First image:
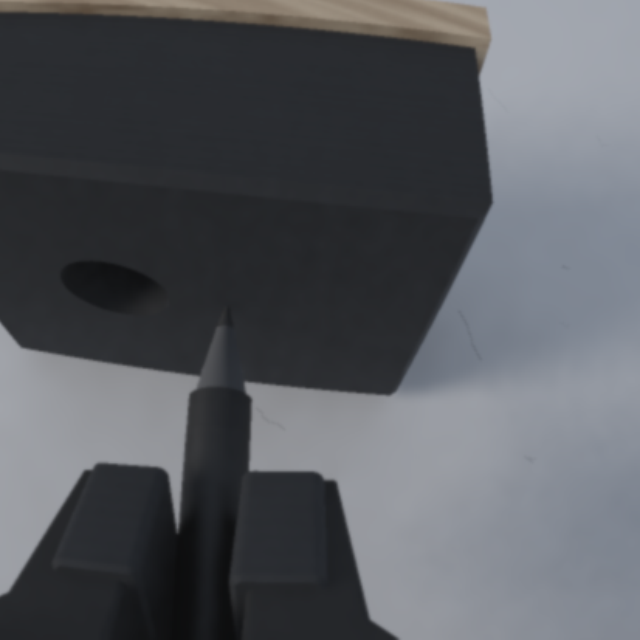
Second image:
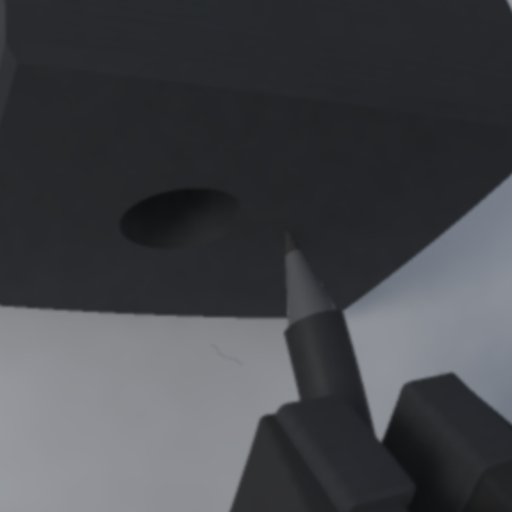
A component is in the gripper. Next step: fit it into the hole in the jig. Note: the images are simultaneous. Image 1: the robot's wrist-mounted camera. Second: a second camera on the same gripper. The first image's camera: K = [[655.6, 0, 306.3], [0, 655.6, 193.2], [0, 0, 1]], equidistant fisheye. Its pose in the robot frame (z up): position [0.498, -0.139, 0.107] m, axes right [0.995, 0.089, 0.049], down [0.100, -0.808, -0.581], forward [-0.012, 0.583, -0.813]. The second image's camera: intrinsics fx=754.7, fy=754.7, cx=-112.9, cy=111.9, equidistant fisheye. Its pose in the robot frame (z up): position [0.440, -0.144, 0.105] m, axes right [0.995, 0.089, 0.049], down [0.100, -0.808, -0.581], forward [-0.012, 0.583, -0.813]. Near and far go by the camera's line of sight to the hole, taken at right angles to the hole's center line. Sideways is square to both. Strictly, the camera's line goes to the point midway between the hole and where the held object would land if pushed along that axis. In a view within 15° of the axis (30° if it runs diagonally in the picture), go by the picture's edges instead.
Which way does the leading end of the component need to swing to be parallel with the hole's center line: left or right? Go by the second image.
right
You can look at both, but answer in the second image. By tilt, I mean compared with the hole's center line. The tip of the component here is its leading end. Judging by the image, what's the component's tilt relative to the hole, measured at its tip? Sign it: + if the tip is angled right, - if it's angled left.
-6°
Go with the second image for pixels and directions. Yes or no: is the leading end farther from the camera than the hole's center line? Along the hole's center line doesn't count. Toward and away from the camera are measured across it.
yes
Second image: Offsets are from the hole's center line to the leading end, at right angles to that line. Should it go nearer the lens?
Yes
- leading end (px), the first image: (227, 308)
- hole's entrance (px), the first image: (114, 289)
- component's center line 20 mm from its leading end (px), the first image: (216, 459)
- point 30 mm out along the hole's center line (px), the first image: (62, 518)
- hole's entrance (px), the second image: (181, 220)
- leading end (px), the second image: (287, 232)
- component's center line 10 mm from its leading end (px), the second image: (308, 305)
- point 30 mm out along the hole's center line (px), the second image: (201, 482)
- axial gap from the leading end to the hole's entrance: 0.2 mm
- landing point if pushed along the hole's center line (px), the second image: (286, 231)
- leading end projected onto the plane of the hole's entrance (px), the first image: (227, 307)
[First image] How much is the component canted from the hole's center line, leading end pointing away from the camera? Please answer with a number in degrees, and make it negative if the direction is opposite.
5
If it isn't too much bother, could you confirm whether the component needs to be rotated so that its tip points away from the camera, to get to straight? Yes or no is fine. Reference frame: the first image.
No
